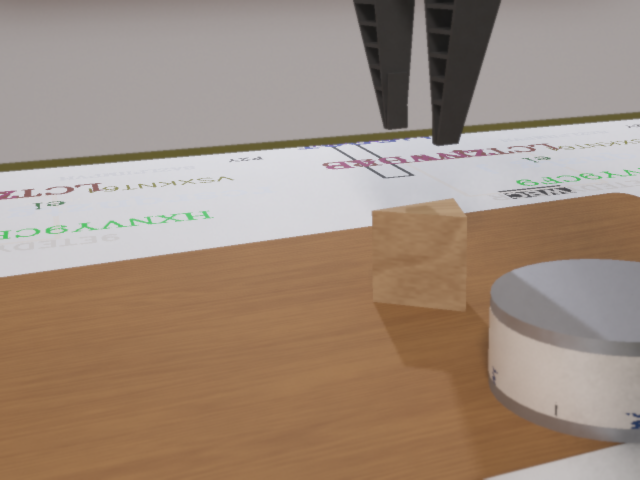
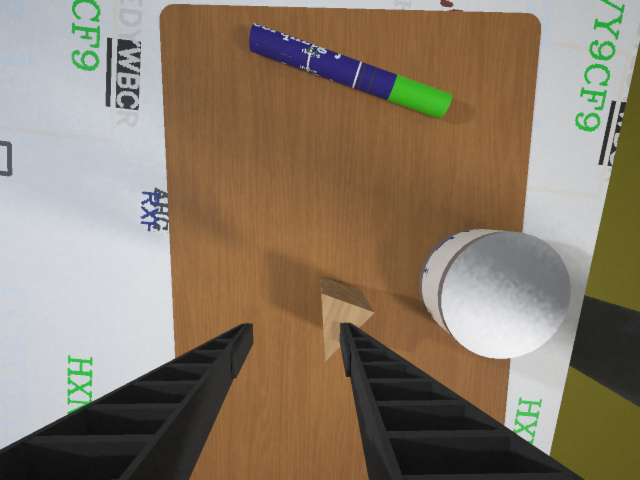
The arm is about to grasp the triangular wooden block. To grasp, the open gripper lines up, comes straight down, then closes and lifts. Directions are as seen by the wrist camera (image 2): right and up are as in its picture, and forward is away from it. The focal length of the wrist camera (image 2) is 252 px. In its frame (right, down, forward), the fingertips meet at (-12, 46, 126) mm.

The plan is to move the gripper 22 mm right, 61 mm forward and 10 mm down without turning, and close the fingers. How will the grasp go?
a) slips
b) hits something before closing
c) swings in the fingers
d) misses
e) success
e

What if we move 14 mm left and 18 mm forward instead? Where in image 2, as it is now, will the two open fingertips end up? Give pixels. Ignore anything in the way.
(236, 321) and (312, 321)
